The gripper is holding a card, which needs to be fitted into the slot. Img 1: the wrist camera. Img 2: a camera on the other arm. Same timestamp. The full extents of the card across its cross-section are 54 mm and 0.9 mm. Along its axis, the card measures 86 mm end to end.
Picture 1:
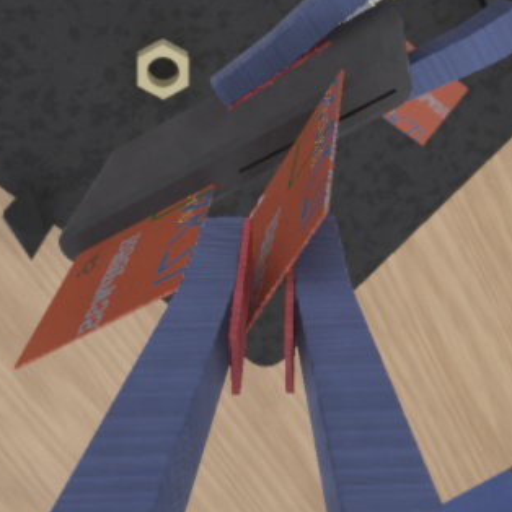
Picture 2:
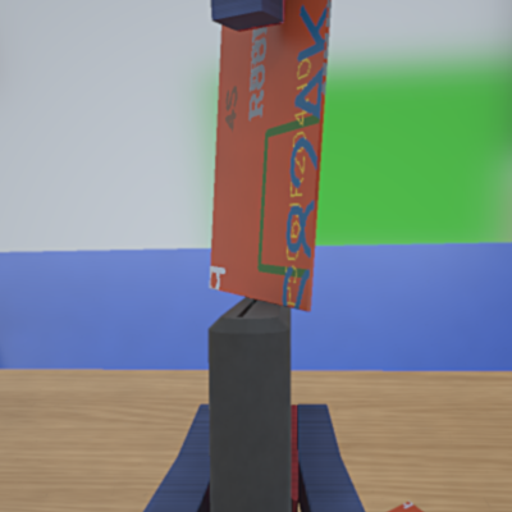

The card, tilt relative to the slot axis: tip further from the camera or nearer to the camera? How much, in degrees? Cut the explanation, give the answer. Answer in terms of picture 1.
Further, 4°
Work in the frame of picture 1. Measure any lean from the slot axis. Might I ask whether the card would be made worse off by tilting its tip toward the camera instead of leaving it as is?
No
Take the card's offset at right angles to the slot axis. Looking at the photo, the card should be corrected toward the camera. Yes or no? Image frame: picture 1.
Yes
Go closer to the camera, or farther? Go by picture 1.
Closer.
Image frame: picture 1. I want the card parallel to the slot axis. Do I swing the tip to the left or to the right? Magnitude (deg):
Left, 1°
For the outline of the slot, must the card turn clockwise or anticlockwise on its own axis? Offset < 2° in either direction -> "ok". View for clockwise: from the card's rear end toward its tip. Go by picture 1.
Clockwise
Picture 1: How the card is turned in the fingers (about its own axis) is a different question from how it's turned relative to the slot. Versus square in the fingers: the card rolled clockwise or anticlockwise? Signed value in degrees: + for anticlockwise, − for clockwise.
-30
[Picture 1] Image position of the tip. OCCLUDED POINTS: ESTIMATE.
(296, 143)
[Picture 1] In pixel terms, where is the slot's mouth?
(315, 132)
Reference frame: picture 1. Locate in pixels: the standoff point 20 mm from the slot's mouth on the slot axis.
(311, 163)
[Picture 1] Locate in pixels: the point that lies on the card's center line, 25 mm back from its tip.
(287, 180)
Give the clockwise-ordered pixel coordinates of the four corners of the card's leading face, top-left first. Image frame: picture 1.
(338, 73), (341, 74), (256, 209), (253, 207)
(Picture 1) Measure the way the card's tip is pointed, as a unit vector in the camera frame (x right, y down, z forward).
[0.04, -0.36, 0.93]
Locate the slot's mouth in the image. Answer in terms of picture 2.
(249, 306)
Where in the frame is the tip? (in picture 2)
(252, 298)
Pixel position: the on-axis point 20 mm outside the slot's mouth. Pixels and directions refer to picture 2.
(248, 217)
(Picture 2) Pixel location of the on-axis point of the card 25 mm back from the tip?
(257, 191)
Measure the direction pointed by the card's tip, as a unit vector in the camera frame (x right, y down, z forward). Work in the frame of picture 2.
[-0.06, 0.99, 0.12]
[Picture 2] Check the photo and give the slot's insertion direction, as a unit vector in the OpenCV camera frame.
[0.00, 1.00, 0.10]
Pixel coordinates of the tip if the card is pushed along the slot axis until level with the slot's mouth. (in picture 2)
(252, 304)
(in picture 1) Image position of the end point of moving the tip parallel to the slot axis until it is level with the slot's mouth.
(296, 141)
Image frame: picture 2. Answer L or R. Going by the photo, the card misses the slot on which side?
R
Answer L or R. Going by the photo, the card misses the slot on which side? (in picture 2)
R
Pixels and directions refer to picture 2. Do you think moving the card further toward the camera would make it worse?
No
